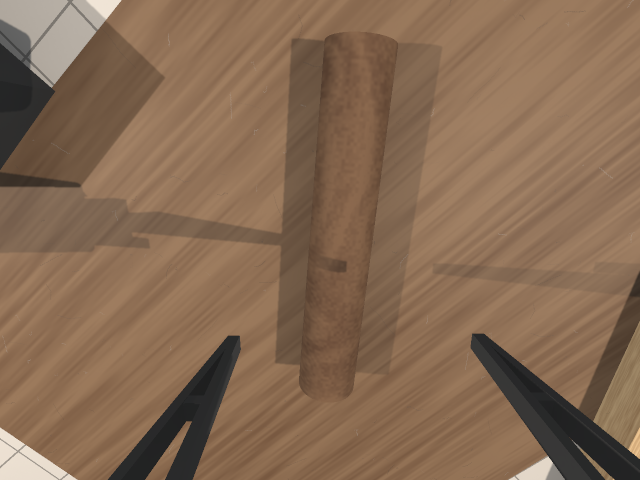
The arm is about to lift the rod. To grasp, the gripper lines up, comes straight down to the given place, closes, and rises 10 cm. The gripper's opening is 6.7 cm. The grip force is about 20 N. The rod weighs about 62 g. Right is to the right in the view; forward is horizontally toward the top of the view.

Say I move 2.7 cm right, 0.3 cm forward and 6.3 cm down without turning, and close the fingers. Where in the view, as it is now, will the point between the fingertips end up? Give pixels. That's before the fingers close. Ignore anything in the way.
[400, 259]

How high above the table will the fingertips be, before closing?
1.5 cm

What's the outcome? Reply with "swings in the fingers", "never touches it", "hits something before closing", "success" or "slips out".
hits something before closing

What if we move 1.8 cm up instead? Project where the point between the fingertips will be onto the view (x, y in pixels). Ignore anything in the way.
[363, 383]

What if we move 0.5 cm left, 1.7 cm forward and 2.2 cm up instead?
[347, 332]
